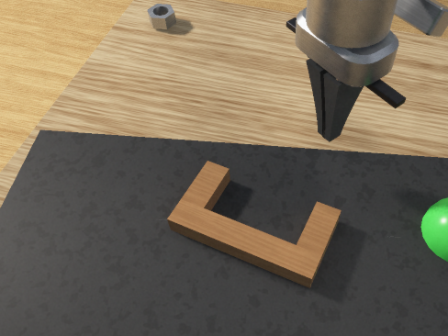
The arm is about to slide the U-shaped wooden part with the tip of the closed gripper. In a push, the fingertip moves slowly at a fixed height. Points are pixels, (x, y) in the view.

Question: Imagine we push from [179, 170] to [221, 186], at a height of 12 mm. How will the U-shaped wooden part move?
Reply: It slides, and turns clockwise by about 10° (seen from above).
